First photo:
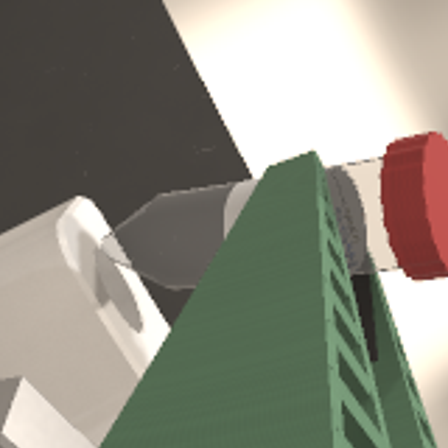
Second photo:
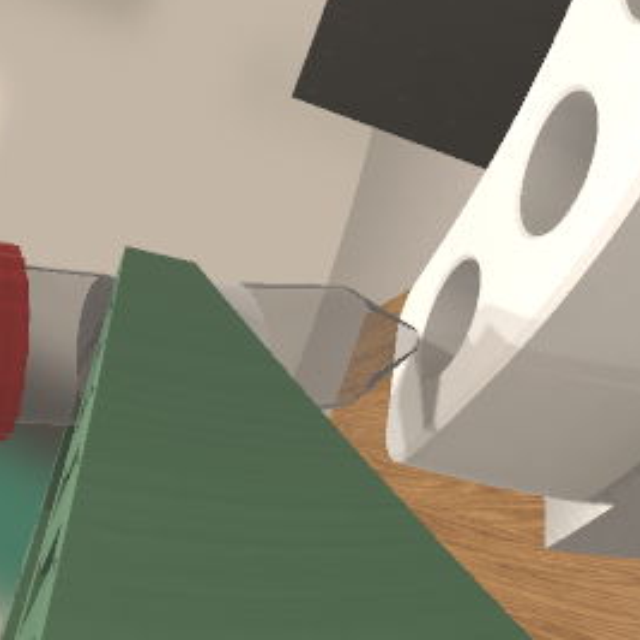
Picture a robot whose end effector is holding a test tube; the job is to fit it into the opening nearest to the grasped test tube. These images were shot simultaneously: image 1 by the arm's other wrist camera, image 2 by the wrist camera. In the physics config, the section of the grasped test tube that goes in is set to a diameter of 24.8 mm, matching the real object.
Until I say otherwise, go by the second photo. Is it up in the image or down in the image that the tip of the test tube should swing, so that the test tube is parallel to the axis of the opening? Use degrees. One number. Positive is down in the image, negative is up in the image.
+15
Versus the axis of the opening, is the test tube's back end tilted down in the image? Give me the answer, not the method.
Yes
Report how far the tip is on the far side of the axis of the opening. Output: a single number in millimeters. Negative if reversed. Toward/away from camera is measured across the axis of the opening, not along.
+9.5
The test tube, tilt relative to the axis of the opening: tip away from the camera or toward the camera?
Away
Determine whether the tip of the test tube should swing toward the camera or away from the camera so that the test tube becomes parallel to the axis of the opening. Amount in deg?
Toward, 32°
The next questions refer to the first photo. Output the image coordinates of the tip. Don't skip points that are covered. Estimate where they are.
(108, 246)
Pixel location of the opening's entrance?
(120, 289)
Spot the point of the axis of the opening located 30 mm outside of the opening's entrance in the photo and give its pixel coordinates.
(216, 241)
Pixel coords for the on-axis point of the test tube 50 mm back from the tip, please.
(265, 230)
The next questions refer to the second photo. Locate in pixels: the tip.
(409, 339)
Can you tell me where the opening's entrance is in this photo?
(446, 316)
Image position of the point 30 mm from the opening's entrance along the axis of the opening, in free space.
(315, 271)
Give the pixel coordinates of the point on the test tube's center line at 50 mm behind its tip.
(211, 351)
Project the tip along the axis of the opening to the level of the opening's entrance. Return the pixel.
(420, 343)
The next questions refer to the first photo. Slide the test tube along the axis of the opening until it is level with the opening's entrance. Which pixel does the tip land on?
(100, 251)
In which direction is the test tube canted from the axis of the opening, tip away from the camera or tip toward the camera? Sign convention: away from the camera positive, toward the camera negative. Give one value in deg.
+31
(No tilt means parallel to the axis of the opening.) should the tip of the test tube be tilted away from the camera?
no
